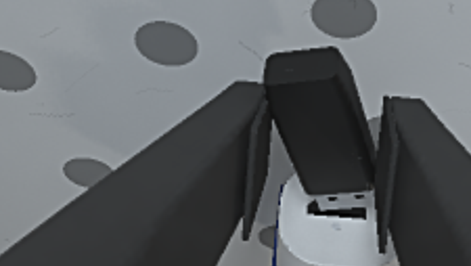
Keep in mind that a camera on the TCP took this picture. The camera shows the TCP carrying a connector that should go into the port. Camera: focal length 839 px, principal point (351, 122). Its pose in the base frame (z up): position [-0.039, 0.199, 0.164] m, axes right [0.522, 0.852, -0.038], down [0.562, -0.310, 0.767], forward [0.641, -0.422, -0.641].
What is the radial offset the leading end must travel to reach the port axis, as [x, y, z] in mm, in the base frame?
[-1.7, -2.2, -2.6]

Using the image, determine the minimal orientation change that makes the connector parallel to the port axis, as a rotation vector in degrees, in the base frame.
[1, 1, -18]

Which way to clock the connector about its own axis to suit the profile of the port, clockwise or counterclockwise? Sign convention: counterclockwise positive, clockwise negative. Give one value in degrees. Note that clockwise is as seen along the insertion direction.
1

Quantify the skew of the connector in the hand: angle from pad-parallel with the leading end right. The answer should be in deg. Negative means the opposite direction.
17

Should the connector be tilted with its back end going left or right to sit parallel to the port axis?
right

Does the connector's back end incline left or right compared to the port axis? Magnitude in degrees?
18° left

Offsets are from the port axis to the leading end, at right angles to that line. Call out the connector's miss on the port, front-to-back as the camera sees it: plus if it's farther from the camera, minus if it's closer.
-2 mm

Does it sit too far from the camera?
No.

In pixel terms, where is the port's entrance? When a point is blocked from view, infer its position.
(336, 208)

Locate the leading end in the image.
(351, 200)

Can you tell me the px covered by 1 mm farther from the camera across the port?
3.5

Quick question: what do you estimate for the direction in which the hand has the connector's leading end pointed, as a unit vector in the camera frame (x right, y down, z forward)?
[0.21, 0.65, 0.73]

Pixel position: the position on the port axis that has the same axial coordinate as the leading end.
(339, 190)

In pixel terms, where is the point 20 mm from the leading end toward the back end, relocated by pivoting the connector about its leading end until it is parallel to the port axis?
(359, 147)

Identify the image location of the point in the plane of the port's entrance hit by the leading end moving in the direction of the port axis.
(348, 218)
